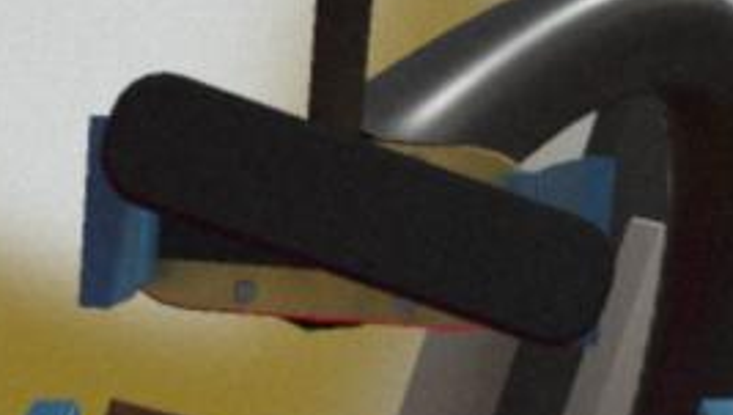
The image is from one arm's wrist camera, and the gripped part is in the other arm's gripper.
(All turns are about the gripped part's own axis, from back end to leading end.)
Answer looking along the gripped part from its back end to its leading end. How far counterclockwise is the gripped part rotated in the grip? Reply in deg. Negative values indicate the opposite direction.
+15
